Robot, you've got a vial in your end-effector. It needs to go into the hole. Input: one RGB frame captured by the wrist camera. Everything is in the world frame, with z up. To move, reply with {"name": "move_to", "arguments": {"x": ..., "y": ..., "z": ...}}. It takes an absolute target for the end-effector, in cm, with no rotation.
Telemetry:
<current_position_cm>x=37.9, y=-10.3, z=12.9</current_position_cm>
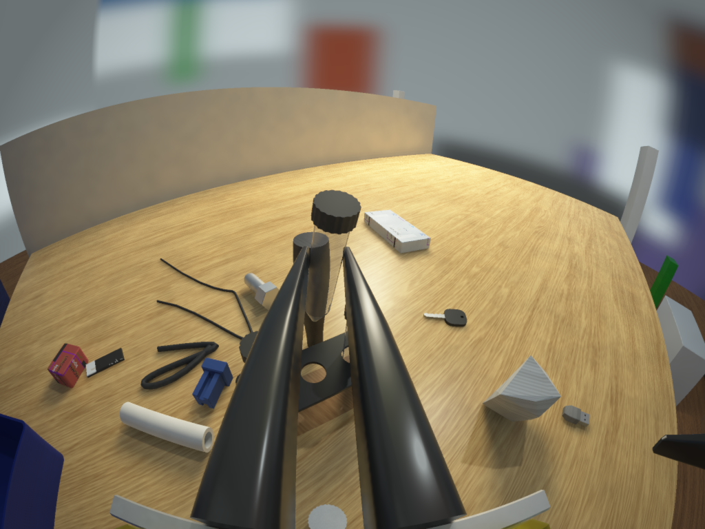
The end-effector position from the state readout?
x=37.9, y=-10.3, z=12.9
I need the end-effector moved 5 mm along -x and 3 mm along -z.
{"name": "move_to", "arguments": {"x": 37.4, "y": -10.3, "z": 12.6}}
